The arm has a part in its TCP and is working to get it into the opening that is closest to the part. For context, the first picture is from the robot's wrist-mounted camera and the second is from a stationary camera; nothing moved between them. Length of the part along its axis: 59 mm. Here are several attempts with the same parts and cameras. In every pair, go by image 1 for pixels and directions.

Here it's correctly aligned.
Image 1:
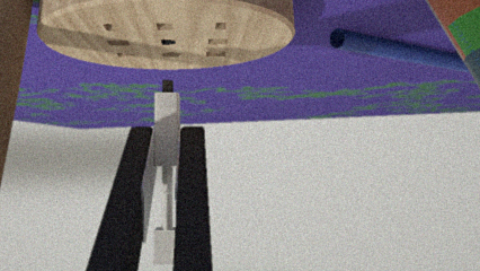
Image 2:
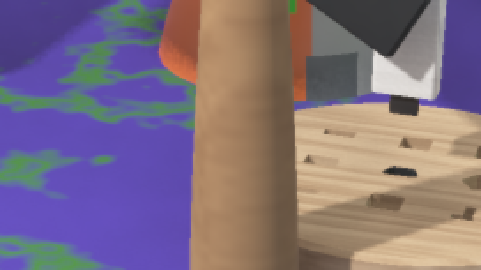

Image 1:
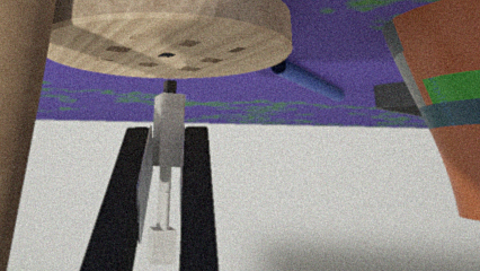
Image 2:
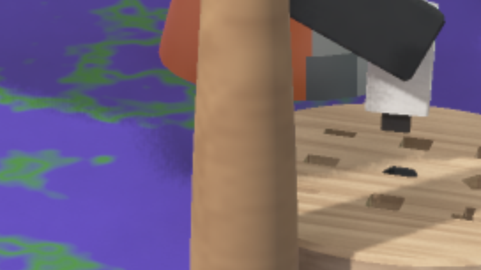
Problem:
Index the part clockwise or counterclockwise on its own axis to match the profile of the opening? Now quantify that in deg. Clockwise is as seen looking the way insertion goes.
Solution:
10.0° clockwise

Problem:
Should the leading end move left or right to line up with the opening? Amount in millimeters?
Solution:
2 mm left

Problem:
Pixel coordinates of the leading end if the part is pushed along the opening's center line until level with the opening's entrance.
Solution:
[171, 54]

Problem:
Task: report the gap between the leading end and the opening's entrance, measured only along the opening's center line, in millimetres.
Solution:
10

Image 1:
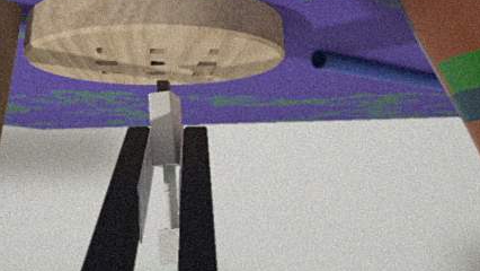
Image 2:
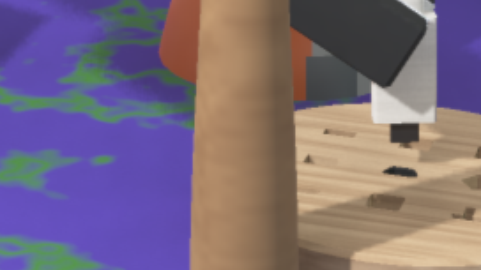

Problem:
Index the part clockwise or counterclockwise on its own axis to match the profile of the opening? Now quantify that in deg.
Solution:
16.5° clockwise

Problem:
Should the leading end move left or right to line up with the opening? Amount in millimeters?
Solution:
2 mm left

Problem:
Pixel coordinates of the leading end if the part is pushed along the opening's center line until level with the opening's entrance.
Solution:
[164, 63]

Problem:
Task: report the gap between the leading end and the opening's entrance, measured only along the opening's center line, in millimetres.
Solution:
7

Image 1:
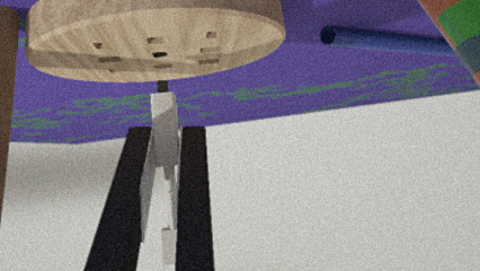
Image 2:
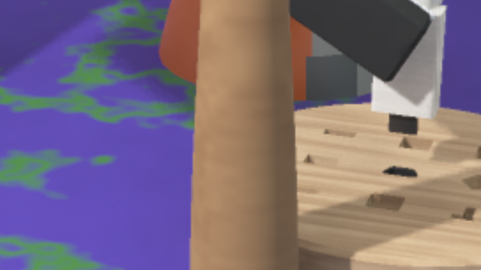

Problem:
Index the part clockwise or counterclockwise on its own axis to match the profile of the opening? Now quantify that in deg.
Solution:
0.0°

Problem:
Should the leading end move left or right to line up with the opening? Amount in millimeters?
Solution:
0 mm

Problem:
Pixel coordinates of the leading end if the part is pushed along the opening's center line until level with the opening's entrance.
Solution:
[160, 54]

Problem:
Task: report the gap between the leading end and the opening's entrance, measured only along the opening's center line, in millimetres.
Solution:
10

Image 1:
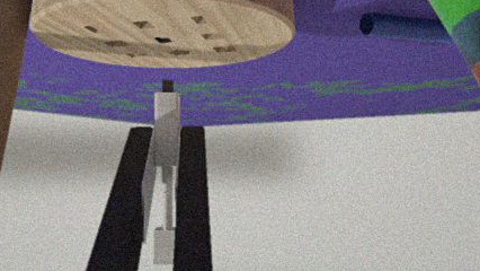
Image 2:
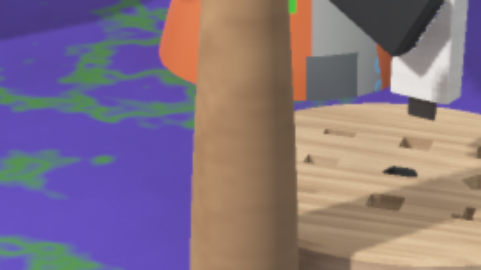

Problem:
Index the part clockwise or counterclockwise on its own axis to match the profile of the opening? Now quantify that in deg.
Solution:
15.6° counterclockwise

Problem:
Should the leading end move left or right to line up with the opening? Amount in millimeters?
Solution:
2 mm left

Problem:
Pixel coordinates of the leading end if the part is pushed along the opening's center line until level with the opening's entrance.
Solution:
[168, 43]

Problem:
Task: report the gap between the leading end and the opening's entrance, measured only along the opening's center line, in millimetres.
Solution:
15
